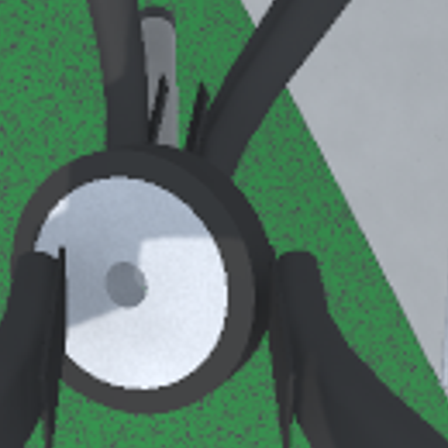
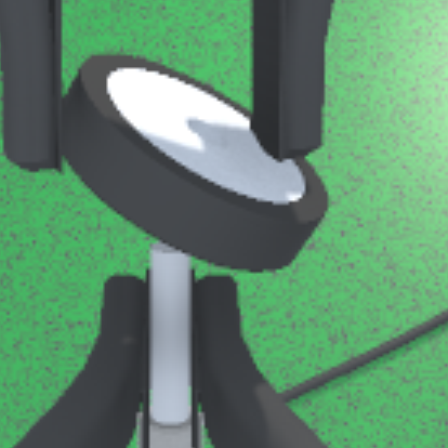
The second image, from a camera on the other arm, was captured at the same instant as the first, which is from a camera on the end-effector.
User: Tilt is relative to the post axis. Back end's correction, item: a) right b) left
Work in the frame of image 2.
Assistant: b
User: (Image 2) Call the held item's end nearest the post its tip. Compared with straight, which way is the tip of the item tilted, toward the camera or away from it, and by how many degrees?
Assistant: Away from the camera, 12°
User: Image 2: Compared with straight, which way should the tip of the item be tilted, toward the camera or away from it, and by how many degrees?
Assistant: Toward the camera, 12°
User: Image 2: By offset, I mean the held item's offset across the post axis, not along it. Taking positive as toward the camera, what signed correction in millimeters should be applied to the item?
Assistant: -9 mm
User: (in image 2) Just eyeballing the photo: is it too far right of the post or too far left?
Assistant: It's too far right.
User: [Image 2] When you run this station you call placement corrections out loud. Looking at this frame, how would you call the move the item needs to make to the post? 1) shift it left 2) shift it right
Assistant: 1
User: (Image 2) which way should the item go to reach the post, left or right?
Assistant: left
